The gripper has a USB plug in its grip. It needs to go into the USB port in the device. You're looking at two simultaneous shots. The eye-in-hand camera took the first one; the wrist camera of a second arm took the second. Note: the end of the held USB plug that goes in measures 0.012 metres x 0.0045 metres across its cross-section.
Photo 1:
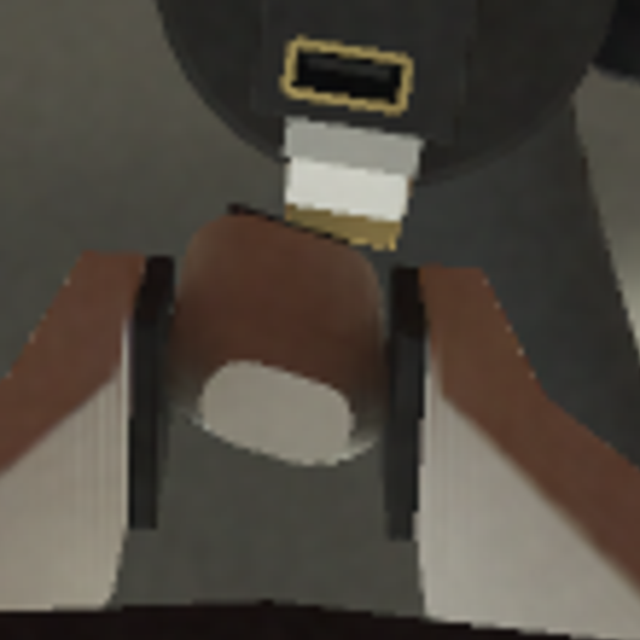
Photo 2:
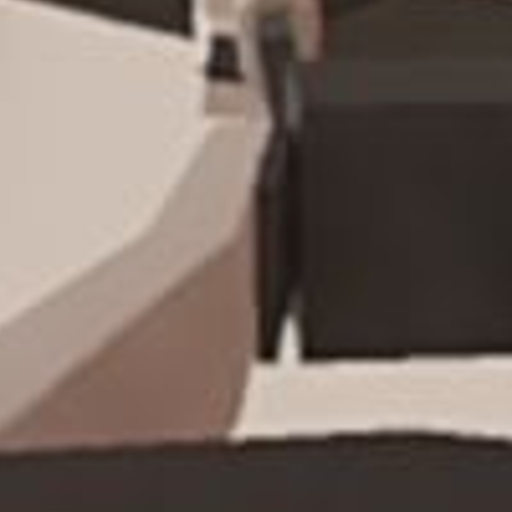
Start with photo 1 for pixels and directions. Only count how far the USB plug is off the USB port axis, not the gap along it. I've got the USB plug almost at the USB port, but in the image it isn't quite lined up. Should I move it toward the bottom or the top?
top

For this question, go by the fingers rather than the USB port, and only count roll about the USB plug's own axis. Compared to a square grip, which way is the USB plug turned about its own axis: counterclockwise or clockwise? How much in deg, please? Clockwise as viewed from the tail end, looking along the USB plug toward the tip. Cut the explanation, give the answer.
16° clockwise

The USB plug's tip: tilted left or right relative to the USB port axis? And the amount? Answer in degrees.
4° left

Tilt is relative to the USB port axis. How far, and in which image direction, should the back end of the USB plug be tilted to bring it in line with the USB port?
4° to the left

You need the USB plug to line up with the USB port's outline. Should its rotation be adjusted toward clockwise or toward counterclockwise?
It should be adjusted toward counterclockwise.

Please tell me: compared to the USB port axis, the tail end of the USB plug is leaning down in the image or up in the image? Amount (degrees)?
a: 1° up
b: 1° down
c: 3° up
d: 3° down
c

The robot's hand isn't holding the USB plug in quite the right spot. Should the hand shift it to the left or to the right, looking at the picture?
It should shift it to the right.
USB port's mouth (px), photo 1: (347, 76)
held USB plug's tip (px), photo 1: (283, 243)
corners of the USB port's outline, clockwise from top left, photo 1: (297, 46), (404, 64), (397, 105), (291, 87)
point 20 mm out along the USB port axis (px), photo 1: (338, 122)
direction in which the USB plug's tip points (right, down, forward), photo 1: [-0.01, -0.31, 0.95]
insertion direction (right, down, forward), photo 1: [0.05, -0.35, 0.93]
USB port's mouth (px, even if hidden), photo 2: (350, 192)
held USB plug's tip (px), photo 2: (281, 82)
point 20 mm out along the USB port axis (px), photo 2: (331, 132)
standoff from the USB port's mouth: 51.2 mm
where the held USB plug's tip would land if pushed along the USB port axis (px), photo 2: (314, 222)
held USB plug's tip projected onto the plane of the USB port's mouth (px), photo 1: (318, 100)
